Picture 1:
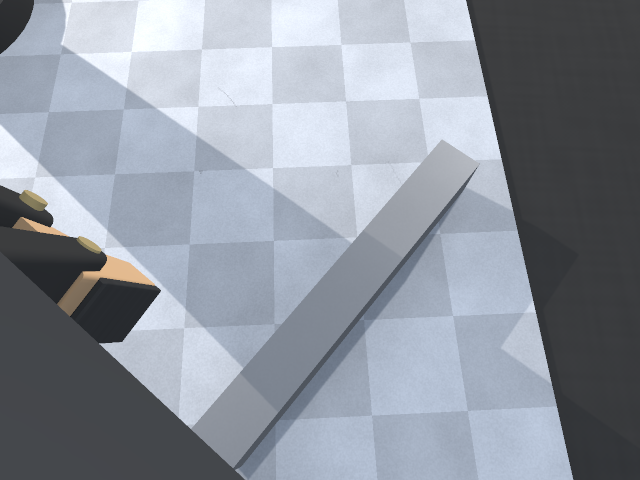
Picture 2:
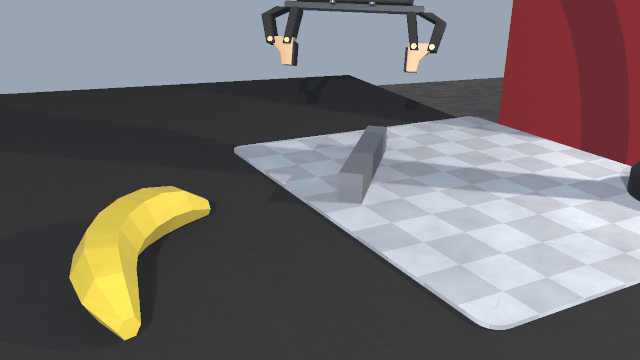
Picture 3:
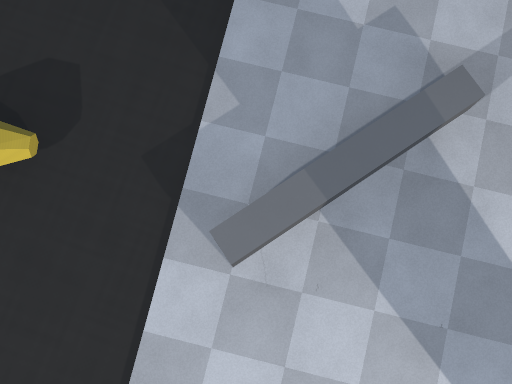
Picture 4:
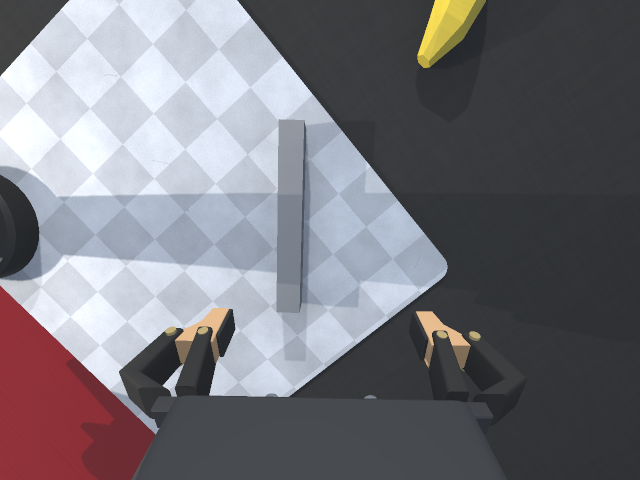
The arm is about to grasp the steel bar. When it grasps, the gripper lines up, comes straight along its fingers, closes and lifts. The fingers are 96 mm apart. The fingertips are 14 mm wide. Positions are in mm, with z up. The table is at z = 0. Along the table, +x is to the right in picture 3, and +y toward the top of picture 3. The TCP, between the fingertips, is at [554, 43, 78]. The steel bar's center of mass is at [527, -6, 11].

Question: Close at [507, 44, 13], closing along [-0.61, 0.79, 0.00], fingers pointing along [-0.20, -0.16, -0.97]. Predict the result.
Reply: A finger hits the steel bar on the way in.
